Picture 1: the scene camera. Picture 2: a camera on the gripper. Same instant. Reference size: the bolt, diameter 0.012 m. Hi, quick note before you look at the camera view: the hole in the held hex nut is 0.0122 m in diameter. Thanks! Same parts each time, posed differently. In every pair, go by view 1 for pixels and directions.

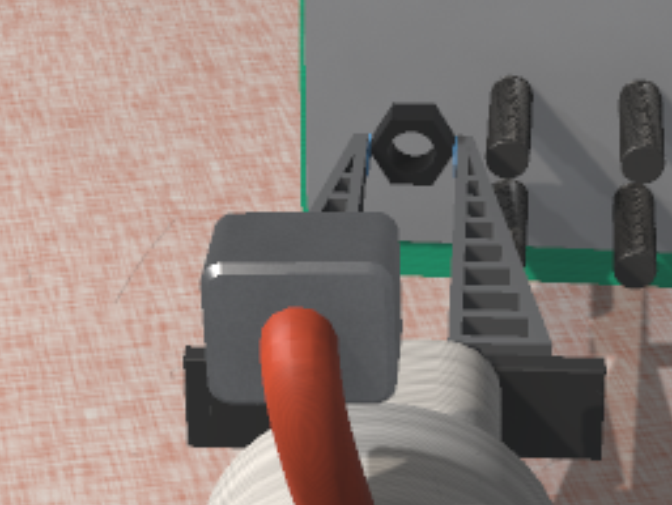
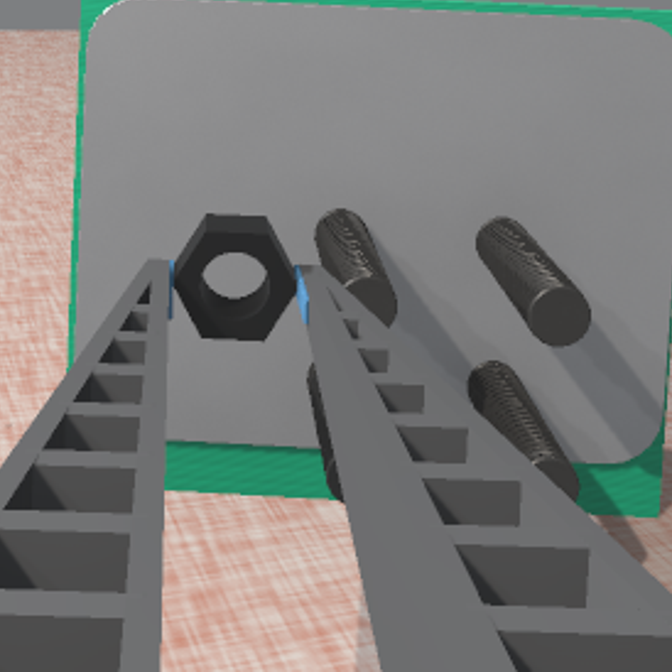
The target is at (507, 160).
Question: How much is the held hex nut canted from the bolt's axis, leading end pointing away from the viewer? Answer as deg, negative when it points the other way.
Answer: +0.1
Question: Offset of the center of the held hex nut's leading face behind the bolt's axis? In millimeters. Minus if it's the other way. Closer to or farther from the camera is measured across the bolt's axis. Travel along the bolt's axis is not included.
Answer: -5
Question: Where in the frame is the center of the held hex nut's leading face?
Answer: (414, 135)
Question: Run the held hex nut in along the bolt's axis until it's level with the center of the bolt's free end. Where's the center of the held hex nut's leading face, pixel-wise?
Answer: (414, 134)
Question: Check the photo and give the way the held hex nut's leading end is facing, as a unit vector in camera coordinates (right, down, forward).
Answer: [0.15, -0.50, 0.85]

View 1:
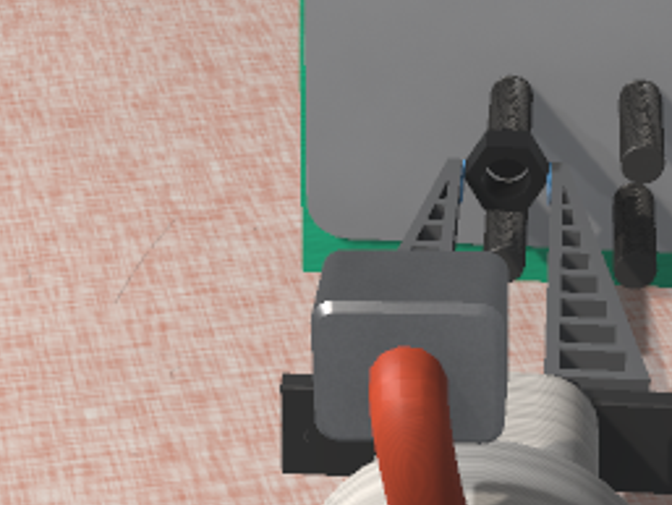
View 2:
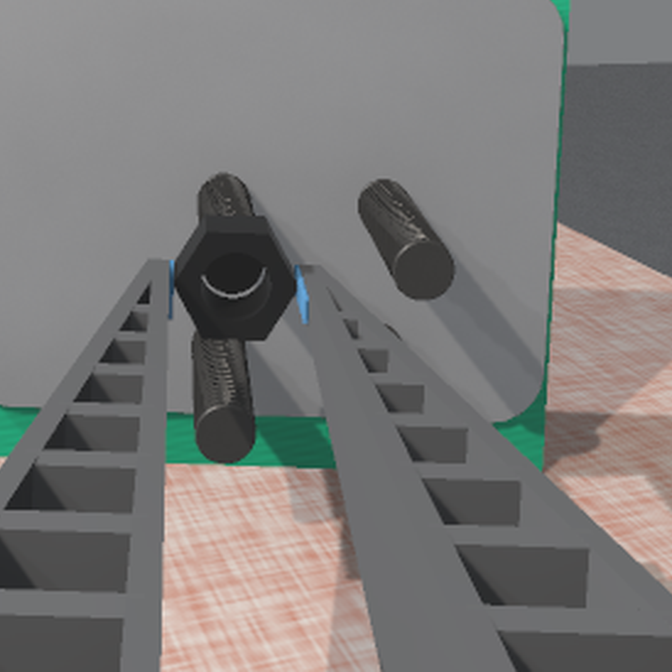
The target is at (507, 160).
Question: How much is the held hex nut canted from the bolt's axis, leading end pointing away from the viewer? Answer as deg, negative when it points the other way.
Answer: -0.1
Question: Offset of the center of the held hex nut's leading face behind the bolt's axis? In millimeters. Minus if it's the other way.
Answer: 0
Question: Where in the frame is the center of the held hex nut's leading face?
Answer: (507, 161)
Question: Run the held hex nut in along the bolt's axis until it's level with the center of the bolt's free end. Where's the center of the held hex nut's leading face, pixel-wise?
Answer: (507, 160)
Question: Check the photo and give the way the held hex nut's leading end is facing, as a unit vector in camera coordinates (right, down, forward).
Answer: [0.14, -0.51, 0.85]

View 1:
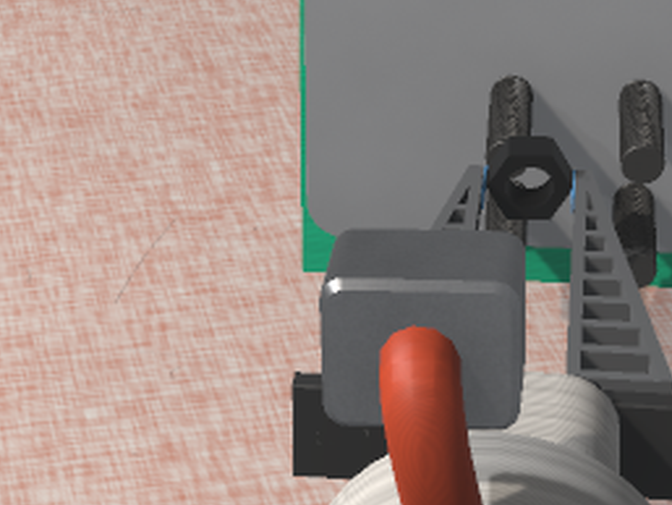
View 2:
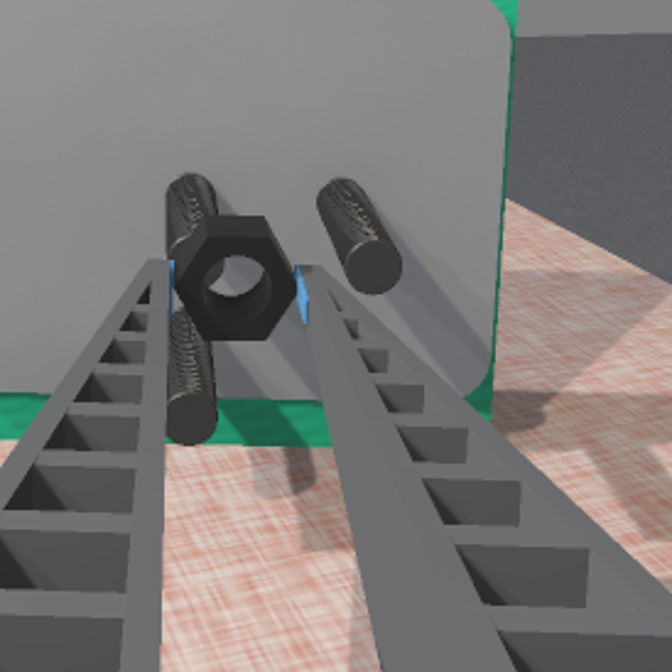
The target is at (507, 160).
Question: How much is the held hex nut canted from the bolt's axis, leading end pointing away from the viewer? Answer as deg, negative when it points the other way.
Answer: -2.5
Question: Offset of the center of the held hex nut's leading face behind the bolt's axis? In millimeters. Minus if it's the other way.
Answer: -6
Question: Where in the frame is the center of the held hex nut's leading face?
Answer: (529, 167)
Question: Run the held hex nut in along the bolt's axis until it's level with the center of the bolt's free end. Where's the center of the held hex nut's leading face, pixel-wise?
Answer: (530, 142)
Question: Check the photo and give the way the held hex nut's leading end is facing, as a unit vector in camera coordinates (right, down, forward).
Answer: [0.11, -0.55, 0.83]

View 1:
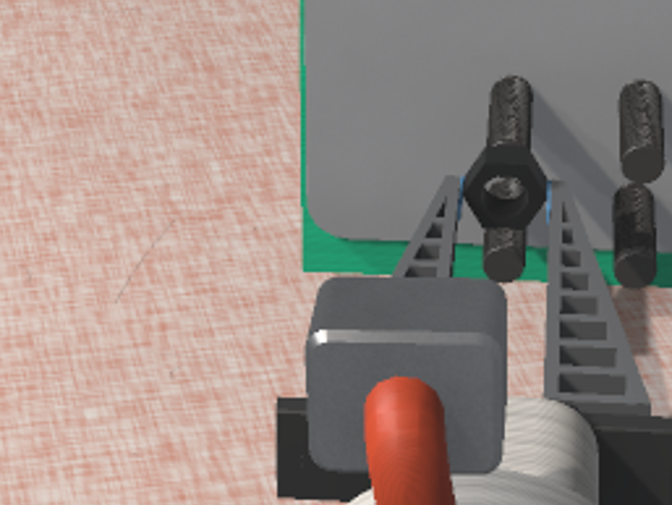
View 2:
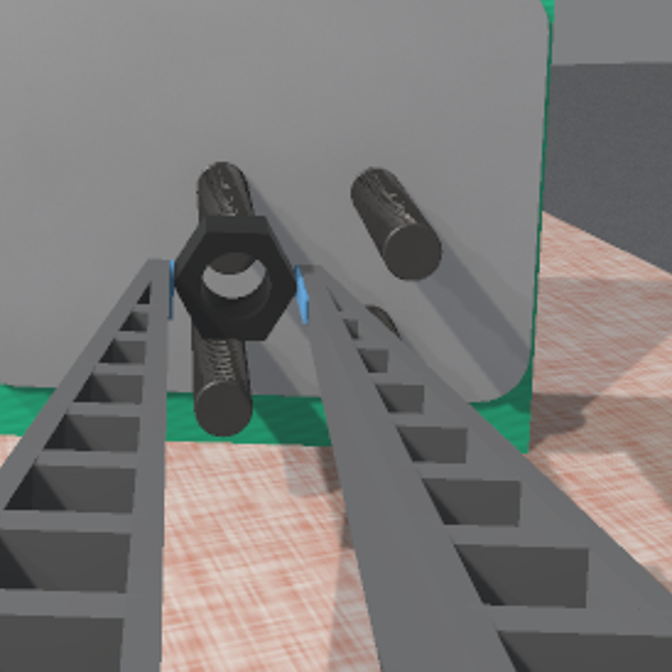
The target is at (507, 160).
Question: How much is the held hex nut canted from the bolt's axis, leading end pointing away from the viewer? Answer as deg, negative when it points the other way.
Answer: 0.0
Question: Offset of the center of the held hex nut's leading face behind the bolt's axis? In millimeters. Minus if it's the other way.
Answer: 0
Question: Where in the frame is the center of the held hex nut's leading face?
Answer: (506, 178)
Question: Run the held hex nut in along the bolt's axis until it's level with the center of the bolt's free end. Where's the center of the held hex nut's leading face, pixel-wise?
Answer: (507, 160)
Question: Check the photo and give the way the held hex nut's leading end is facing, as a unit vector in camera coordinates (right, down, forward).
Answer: [0.14, -0.51, 0.85]

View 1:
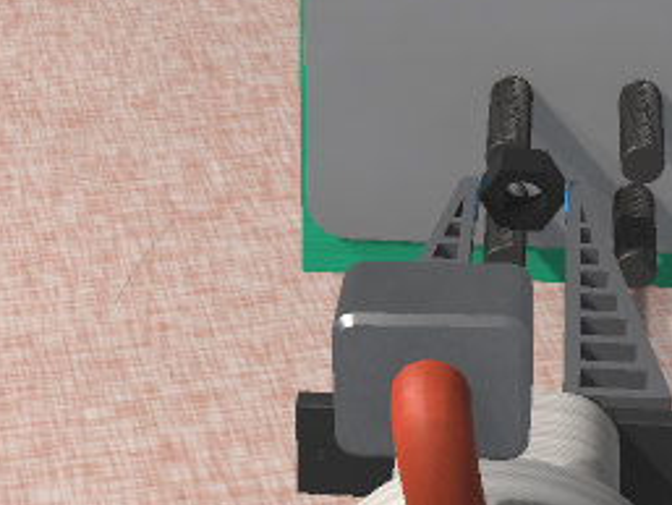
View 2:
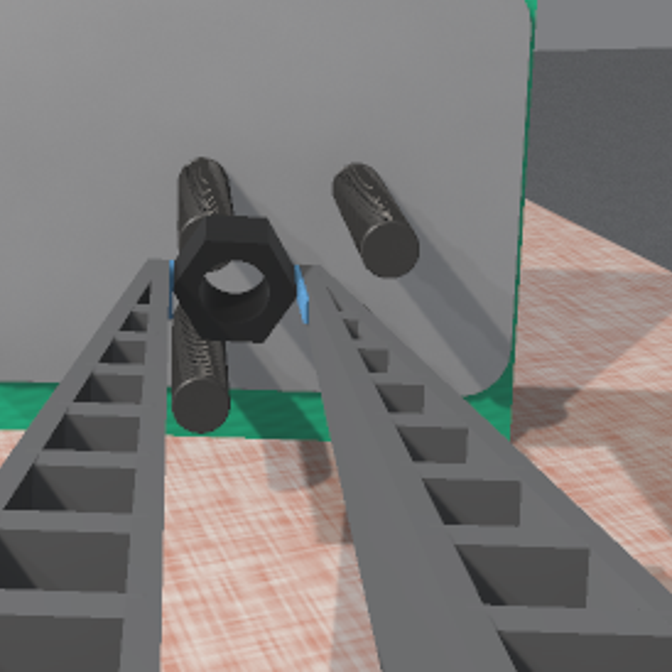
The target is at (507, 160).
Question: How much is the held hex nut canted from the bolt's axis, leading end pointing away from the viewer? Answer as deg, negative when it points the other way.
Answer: -8.2
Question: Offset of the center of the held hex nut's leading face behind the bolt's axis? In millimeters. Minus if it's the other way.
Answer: 0
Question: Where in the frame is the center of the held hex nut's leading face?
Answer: (524, 177)
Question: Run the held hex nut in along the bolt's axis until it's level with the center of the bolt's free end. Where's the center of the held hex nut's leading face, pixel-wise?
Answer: (525, 160)
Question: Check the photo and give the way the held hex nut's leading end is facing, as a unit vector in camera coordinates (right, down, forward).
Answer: [0.18, -0.62, 0.76]
